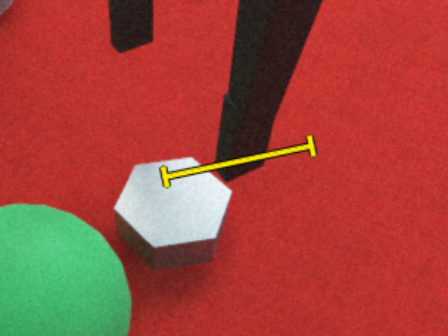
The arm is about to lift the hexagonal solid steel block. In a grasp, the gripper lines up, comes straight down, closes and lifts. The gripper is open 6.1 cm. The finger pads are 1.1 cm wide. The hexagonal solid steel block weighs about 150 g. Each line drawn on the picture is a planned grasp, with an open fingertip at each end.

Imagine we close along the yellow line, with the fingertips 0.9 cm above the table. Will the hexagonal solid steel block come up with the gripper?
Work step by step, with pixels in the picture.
Open fingertips: [165, 176] and [311, 145]
Way in: a finger hits the hexagonal solid steel block at [167, 180].
Answer: No.
